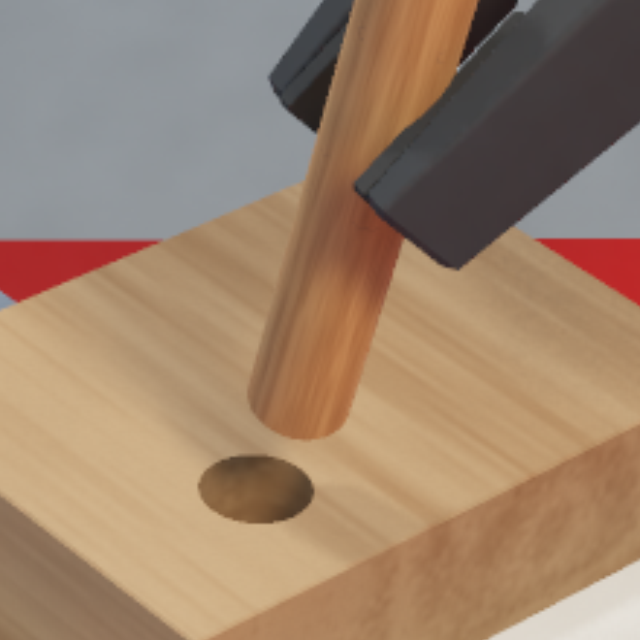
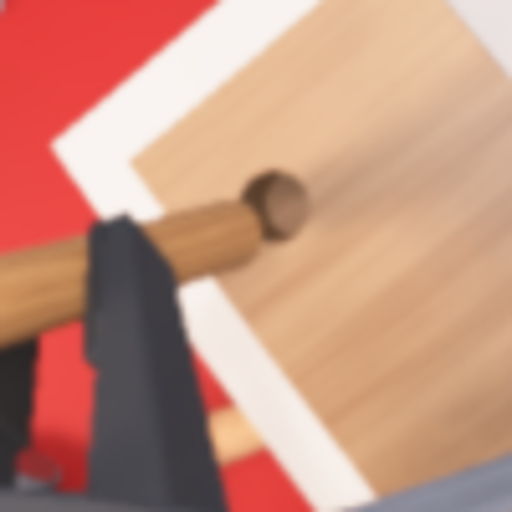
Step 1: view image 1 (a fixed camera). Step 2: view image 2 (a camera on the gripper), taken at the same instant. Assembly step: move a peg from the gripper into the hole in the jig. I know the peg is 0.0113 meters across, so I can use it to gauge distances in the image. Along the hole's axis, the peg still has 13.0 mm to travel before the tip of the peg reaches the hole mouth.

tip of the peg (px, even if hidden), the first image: [296, 407]
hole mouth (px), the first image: [256, 488]
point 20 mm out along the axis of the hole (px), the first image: [264, 338]
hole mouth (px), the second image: [274, 206]
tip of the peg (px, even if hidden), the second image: [237, 232]
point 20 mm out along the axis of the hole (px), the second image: [241, 212]
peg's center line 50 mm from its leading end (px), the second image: [23, 293]
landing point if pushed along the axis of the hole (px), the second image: [258, 227]
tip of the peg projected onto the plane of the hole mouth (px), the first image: [290, 504]

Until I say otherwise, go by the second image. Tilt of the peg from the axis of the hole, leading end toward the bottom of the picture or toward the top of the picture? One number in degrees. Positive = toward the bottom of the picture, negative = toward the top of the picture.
-6.4

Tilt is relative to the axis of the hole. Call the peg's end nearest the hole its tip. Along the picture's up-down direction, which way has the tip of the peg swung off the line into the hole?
Upward

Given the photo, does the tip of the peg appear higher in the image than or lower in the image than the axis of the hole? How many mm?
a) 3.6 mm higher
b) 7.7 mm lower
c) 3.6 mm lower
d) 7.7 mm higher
c

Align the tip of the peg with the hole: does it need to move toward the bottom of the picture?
no

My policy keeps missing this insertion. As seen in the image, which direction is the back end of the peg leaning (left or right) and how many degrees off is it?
Left, 16.6 degrees

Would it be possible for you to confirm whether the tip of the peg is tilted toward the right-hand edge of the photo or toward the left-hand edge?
It is tilted toward the right-hand edge.

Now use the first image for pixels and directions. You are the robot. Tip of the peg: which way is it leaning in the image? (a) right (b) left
b

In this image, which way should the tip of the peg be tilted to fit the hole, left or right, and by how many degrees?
Right, 7.9 degrees

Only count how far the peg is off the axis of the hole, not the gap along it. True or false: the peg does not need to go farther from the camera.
False

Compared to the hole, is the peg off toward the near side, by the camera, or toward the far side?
Toward the near side, 2.5 mm.
